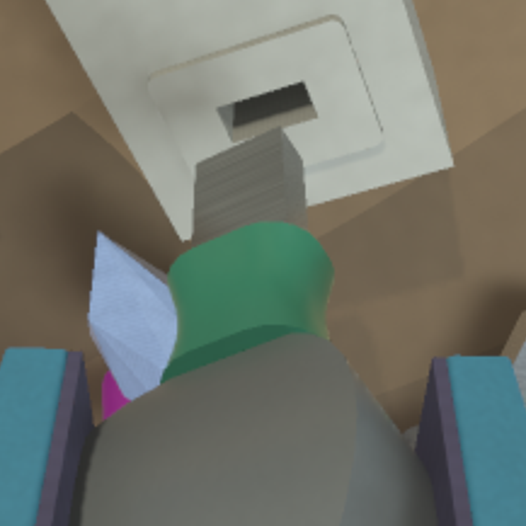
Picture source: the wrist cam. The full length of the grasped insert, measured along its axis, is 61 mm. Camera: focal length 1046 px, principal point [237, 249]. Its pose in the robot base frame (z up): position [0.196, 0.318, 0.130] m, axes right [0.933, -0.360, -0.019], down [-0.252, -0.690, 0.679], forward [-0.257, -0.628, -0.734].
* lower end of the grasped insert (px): [249, 160]
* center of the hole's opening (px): [267, 112]
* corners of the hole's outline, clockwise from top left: [215, 108], [303, 80], [318, 117], [232, 143]
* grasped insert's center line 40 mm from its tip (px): [253, 441]
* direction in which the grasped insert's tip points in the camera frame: [0.00, -0.67, 0.74]
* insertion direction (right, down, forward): [0.02, -0.68, 0.73]
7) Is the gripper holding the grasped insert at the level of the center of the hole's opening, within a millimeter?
no
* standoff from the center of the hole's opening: 11.2 mm
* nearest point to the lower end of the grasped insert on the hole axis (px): [267, 169]
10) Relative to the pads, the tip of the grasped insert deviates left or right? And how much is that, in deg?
left, 1°
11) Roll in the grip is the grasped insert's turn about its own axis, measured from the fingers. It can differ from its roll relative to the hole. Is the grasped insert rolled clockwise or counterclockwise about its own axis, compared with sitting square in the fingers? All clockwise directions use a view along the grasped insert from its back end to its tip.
counterclockwise
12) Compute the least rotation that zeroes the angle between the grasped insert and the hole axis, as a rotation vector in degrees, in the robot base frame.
[0, -1, 0]
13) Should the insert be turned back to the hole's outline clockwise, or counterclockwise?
clockwise
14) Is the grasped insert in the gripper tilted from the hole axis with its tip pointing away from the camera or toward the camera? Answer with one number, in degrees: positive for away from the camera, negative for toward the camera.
0
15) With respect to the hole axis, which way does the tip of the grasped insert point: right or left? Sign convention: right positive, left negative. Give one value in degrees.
-1
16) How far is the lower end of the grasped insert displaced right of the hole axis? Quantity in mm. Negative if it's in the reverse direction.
-2.1
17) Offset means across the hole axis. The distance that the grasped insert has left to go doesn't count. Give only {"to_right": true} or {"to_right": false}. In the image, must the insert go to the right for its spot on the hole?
{"to_right": true}
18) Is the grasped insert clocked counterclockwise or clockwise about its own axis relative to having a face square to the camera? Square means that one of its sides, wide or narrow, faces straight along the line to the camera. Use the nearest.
counterclockwise
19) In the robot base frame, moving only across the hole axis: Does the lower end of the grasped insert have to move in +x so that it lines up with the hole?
yes
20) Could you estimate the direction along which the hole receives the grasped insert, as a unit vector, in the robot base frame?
[0.00, 0.00, -1.00]
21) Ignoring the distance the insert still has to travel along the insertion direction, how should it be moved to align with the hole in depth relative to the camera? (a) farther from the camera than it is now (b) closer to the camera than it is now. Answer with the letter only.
a
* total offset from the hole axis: 2.5 mm
